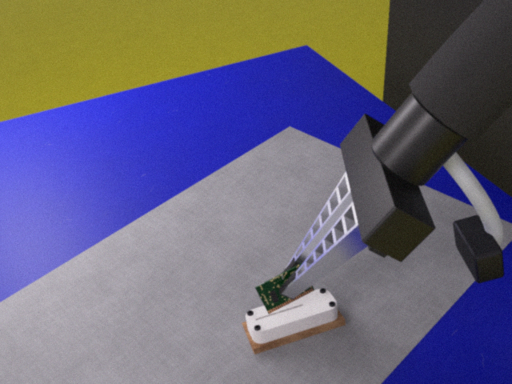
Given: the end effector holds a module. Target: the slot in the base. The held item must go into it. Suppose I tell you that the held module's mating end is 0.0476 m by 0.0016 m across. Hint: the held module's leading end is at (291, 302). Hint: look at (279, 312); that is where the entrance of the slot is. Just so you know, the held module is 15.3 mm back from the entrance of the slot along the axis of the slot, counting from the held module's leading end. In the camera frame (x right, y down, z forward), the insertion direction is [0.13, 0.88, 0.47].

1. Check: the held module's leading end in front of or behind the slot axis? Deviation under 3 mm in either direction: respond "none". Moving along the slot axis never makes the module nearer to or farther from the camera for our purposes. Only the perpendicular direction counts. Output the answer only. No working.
In front

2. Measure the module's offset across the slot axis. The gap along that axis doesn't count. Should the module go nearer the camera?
No

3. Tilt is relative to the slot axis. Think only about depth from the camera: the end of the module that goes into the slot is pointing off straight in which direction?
Away from the camera

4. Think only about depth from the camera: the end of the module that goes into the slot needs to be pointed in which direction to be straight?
Toward the camera

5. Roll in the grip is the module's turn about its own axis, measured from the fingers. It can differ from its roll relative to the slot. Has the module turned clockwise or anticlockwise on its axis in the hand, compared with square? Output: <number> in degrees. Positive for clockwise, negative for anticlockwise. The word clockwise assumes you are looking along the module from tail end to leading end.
-19

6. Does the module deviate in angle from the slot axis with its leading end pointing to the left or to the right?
Right

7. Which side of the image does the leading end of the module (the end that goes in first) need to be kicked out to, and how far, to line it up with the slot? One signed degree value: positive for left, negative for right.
14°

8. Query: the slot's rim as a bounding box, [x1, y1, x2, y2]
[255, 304, 303, 320]

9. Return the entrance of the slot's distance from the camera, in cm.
54.9 cm

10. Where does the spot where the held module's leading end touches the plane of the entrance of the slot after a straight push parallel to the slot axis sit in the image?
(293, 314)
